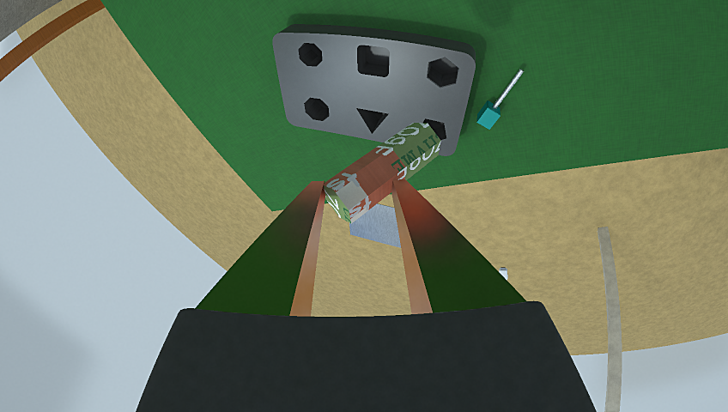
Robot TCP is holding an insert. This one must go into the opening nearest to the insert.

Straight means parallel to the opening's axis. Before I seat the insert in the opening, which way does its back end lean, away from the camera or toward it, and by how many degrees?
Away from the camera, by 9 degrees.

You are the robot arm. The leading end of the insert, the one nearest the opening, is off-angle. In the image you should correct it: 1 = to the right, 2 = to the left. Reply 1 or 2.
2

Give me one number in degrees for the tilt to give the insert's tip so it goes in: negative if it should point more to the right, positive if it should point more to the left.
+30°
